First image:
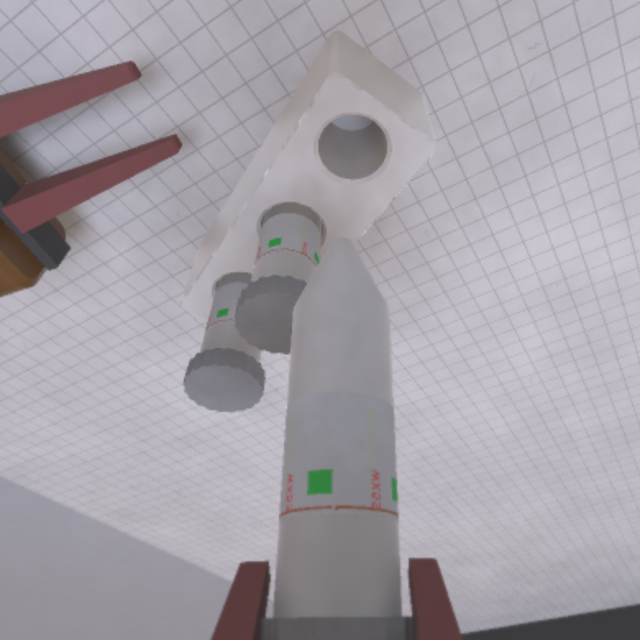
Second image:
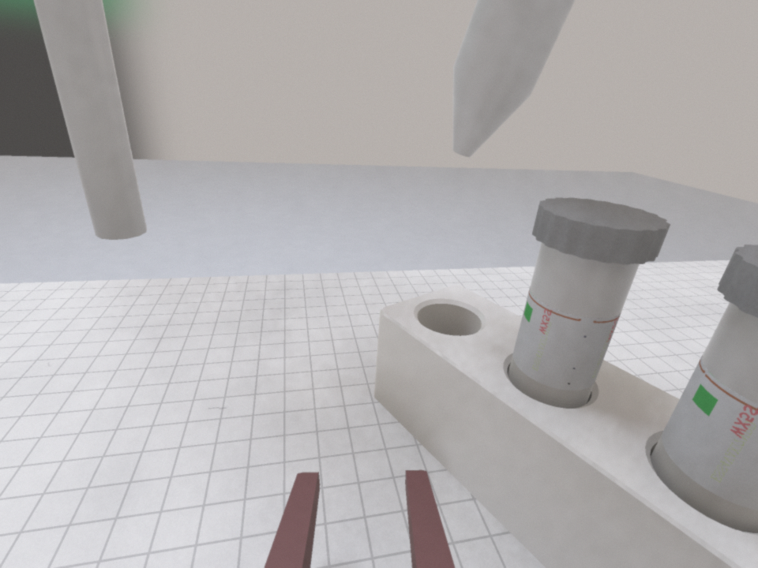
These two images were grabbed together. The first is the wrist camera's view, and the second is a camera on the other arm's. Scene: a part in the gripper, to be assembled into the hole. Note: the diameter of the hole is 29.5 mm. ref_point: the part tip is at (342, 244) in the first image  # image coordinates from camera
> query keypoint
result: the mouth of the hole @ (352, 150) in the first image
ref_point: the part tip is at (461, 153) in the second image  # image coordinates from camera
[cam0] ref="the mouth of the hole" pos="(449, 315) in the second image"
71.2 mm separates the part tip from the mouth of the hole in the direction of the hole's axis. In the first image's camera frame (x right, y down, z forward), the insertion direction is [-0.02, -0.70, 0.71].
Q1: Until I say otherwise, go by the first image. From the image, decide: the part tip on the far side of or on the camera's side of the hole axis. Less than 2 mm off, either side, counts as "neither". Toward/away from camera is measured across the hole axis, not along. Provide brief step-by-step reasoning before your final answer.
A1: The first image: tip at (342, 244), hole at (352, 150)
The second image: tip at (461, 153), hole at (449, 315)
Let g be the gap along the axis, d the offset away from the first image's camera, and s the offset to the right in the first image
s ≈ -3.9 mm
In the first image it looks 28.4 mm out along the axis: 0.46 g + 0.89 d + 0.02 s = 28.4
In the second image it looks 60.4 mm out along the axis: 0.87 g - 0.04 d + 0.49 s = 60.4
Solving: g = 71.4 mm, d = -4.9 mm
So: camera's side

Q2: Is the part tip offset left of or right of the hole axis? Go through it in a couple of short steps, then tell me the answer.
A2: Tip at (342, 244), hole at (352, 150)
Gap along the axis ≈ 71.2 mm
Pushed straight in, it lands at (343, 139)
Its miss has a component of 9.2 px left
Scale that way ≈ 2.4 px/mm
Offset = 9.2 / 2.4 = 3.8 mm
So: left

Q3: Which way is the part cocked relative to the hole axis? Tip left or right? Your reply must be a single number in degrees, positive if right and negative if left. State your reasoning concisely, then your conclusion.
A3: Tip at (342, 244)
50 mm back along its center line: (340, 392)
If it were straight, that would be at (341, 366)
The difference has a component of 1.5 px left
At about 3.87 px/mm, that's 1.5 / 3.87 = 0.4 mm
Its back end leans asin(0.4 / 50) = 0° that way
So: 0

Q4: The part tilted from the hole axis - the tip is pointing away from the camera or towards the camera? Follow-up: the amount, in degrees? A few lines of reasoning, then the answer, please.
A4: If it were straight, the part would be seen about 37° from end-on
It's seen about 52° from end-on
Its back end leans 52 - 37 = 15° away from the camera, so its tip points towards the camera
So: towards, 15°
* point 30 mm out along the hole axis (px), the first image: (353, 188)
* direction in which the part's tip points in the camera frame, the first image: [-0.01, -0.86, 0.51]
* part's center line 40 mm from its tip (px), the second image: (511, 32)
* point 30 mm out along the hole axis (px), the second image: (459, 254)
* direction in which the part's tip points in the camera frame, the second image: [-0.30, 0.81, 0.50]
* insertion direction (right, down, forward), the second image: [-0.06, 0.90, 0.44]
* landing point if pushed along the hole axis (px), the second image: (437, 317)

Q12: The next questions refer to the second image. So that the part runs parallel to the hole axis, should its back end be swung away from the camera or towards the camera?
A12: away

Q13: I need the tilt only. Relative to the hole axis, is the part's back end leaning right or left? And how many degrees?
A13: right, 15°

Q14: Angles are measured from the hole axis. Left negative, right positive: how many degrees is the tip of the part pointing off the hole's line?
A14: -15°
